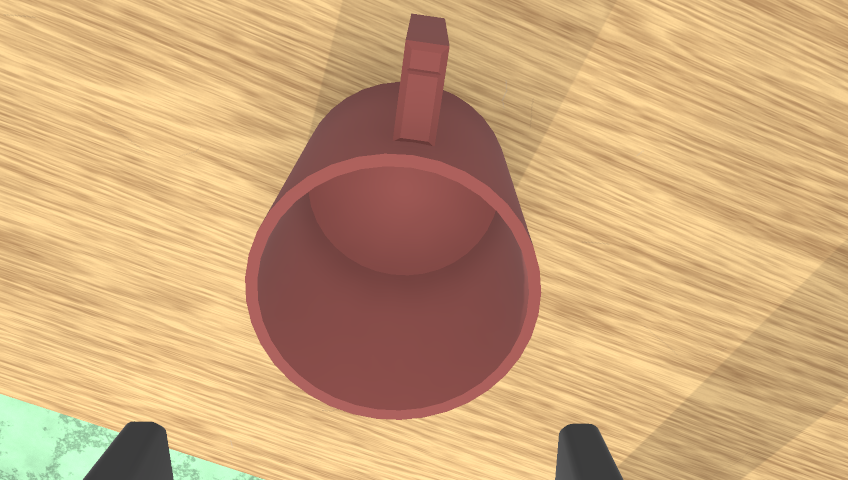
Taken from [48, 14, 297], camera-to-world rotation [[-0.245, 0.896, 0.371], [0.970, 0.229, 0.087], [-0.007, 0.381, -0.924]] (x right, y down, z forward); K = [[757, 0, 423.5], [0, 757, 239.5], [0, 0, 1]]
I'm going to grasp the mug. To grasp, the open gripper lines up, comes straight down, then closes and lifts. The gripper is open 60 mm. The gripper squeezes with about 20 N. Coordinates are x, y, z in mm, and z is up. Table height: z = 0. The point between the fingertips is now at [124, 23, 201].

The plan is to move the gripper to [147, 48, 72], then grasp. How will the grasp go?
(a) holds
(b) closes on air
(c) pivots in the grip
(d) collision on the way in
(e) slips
a
